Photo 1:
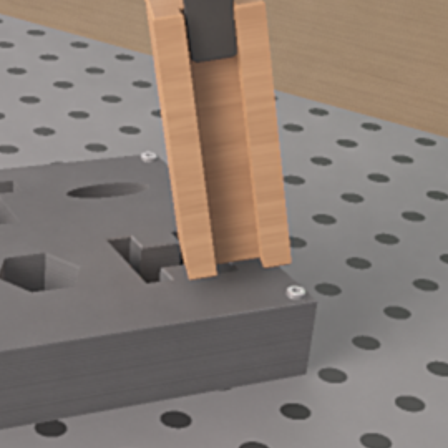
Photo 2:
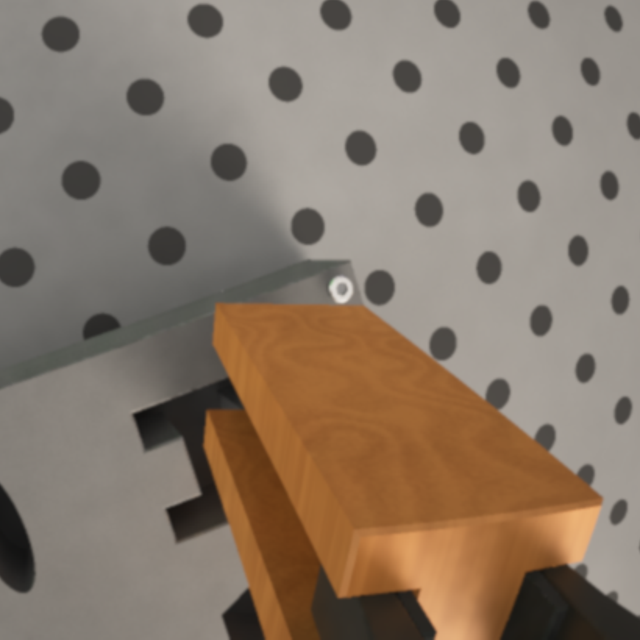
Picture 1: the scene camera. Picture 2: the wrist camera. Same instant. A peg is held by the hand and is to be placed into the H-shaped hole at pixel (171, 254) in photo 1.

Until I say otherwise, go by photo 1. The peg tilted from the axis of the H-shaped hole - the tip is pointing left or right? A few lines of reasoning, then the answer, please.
Tip at (233, 252)
50 mm back along its center line: (216, 114)
If it were straight, that would be at (250, 115)
The difference has a component of 33.3 px left
At about 3.06 px/mm, that's 33.3 / 3.06 = 10.9 mm
Its rear end leans asin(10.9 / 50) = 13° that way, so its tip points right
Final answer: Right

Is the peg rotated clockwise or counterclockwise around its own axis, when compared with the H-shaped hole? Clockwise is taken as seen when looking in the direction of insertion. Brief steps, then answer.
Across its tip, its midline runs from (185, 260) to (281, 245)
Matched to the H-shaped hole, that would run from (190, 266) to (276, 239)
So it's rolled about 20° clockwise
Final answer: Clockwise

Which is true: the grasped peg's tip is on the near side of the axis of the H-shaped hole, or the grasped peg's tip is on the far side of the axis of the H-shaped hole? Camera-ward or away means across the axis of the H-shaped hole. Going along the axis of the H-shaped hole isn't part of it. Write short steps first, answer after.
Photo 1: tip at (233, 252), H-shaped hole at (171, 254)
Photo 2: tip at (283, 376), H-shaped hole at (223, 454)
Let g be the gap along the axis, d the offset away from photo 1's camera, and s the offset to the right in photo 1
s ≈ 21.5 mm
In photo 1 it looks 2.5 mm out along the axis: 0.9 g + 0.44 d - 0.01 s = 2.5
In photo 2 it looks -3.2 mm out along the axis: 0.37 g - 0.74 d - 0.56 s = -3.2
Solving: g = 7.1 mm, d = -8.4 mm
Final answer: Near side

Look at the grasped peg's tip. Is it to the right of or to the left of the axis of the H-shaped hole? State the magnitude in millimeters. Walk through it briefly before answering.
Tip at (233, 252), H-shaped hole at (171, 254)
Gap along the axis ≈ 7.1 mm
Pushed straight in, it lands at (231, 271)
Its miss has a component of 61.5 px right
Scale that way ≈ 2.86 px/mm
Offset = 61.5 / 2.86 = 21.5 mm
Final answer: Right, 21.5 mm

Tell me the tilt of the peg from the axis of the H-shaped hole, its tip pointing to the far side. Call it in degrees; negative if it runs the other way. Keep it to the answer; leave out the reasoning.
-2
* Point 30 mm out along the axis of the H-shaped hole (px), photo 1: (179, 175)
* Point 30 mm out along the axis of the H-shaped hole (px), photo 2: (262, 493)
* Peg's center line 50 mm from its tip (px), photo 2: (357, 485)
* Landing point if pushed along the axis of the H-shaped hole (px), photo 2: (273, 371)

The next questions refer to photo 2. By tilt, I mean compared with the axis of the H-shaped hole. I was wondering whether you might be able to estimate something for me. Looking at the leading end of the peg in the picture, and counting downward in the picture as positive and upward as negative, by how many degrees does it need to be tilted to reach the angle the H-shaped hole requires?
+12°

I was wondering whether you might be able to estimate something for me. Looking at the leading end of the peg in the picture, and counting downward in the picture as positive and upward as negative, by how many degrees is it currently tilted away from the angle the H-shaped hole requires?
-12°
